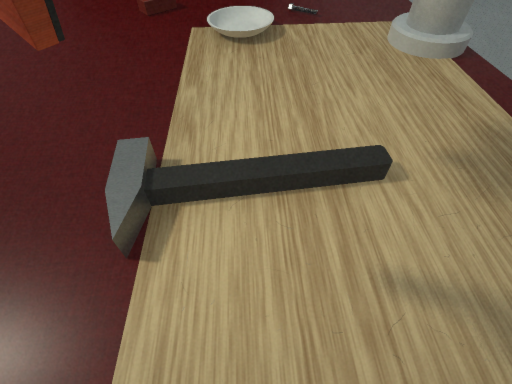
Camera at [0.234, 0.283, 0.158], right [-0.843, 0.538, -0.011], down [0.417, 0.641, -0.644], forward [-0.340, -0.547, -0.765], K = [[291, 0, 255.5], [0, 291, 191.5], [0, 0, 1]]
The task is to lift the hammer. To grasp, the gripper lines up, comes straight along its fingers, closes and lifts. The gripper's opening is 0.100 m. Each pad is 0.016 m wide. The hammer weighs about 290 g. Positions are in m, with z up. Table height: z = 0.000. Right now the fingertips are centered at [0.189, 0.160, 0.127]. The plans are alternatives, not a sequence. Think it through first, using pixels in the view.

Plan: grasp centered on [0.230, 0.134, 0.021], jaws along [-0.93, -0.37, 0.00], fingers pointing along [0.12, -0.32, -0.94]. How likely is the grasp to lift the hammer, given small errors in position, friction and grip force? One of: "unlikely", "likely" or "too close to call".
Open fingertips: [65, 232] and [192, 137]
Their height above the table: 0.021 m
Way in: clear.
The fingers overlap it by 0.004 m from their tips.
They meet a corner or a slope.
That's too steep for friction to hold.
Answer: unlikely

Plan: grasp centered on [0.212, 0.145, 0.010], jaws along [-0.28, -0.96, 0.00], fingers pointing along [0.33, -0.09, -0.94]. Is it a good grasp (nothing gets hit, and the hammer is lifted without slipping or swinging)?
Open fingertips: [167, 142] and [184, 252]
Their height above the table: 0.010 m
Way in: clear.
The fingers overlap it by 0.010 m from their tips.
Width at the pads: 0.022 m
Once gripped, the pads press on it head-on.
Weight: about 290 g
Center of mass: [148, 182]
The pads can hold that.
Answer: Yes

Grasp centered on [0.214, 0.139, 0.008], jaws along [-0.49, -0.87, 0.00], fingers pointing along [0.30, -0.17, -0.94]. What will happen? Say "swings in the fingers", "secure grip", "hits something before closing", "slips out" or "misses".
Open fingertips: [177, 139] and [158, 251]
Their height above the table: 0.008 m
Way in: clear.
The fingers overlap it by 0.012 m from their tips.
Width at the pads: 0.020 m
Once gripped, the pads press on it head-on.
Weight: about 290 g
Center of mass: [148, 182]
The pads can hold that.
Answer: secure grip

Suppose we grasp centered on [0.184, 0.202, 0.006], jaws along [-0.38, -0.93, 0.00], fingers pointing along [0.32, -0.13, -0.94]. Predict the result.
Open fingertips: [242, 174] and [272, 317]
Their height above the table: 0.006 m
Way in: a finger hits the hammer at [258, 160].
Answer: A finger hits the hammer on the way in.

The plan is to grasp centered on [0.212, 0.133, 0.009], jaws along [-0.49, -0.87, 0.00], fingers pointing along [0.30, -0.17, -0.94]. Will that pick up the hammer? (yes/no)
Open fingertips: [176, 133] and [157, 241]
Their height above the table: 0.009 m
Way in: clear.
The fingers overlap it by 0.011 m from their tips.
Width at the pads: 0.020 m
Once gripped, the pads press on it head-on.
Weight: about 290 g
Center of mass: [148, 182]
The pads can hold that.
Answer: yes
